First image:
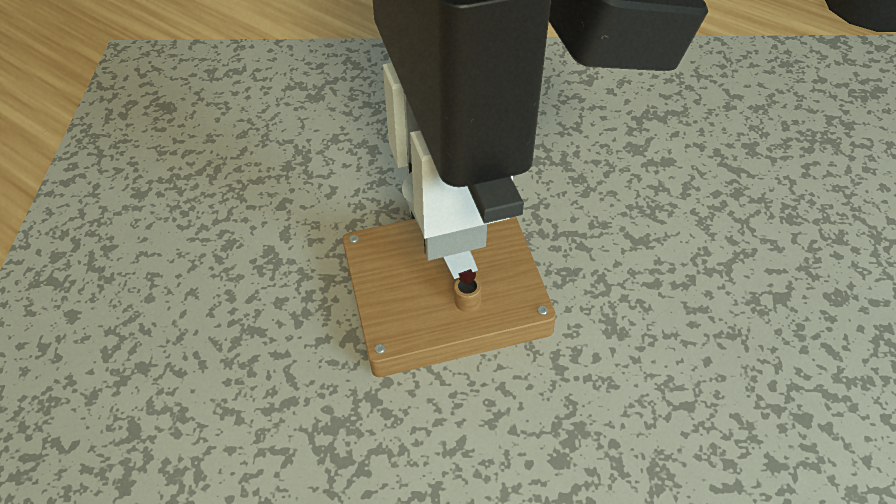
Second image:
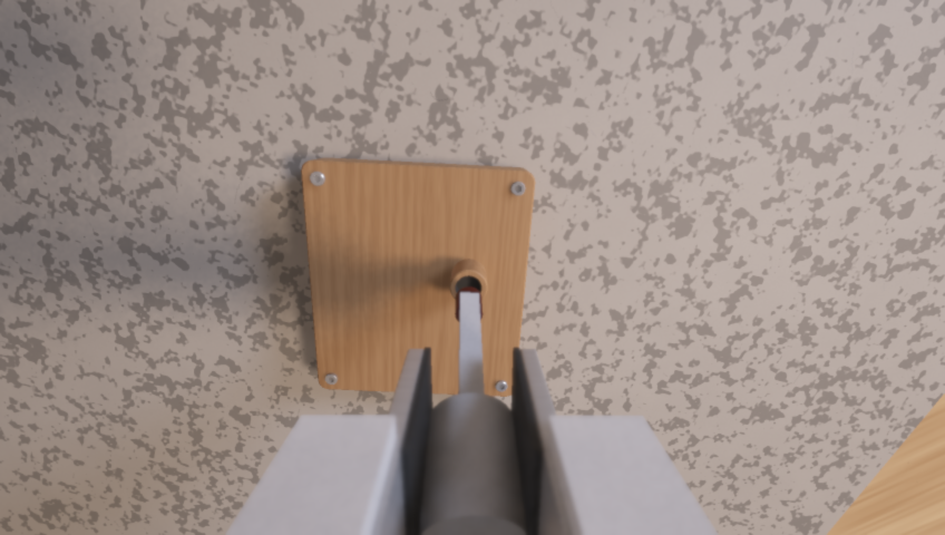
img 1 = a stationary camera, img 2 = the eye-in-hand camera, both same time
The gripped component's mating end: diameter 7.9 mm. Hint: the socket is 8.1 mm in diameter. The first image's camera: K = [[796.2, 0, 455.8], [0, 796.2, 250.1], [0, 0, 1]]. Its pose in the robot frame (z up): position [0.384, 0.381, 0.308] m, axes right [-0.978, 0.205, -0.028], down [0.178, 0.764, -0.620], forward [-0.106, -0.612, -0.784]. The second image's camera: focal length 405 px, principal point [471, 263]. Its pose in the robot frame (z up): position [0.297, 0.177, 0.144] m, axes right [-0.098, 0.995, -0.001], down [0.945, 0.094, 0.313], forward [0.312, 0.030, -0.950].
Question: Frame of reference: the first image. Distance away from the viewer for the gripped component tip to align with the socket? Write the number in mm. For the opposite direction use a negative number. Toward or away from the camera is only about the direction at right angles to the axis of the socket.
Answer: 0.0

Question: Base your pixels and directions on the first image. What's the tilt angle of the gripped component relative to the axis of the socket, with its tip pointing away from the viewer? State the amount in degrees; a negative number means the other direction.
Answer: 5.0

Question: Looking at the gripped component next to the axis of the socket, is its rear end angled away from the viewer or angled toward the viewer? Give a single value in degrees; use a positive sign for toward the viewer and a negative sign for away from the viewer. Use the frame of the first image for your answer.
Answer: 5.0
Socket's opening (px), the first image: [467, 285]
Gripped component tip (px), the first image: [467, 276]
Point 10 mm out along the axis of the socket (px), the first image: [467, 272]
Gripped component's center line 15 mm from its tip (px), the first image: [458, 257]
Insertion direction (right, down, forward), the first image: [0.03, 0.62, 0.78]
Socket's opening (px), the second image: [468, 288]
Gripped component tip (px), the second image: [468, 297]
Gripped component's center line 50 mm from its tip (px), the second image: [471, 452]
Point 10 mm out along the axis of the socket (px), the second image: [468, 300]
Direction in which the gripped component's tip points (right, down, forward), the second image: [-0.02, -0.53, 0.85]
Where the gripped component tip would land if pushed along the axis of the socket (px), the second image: [468, 288]
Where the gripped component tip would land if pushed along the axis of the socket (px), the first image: [467, 285]
